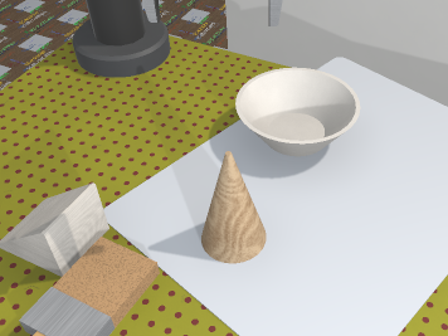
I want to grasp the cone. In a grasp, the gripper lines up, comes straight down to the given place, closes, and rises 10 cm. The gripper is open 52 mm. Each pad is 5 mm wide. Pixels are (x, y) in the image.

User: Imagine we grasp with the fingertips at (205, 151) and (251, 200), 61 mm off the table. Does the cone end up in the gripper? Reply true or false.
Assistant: true
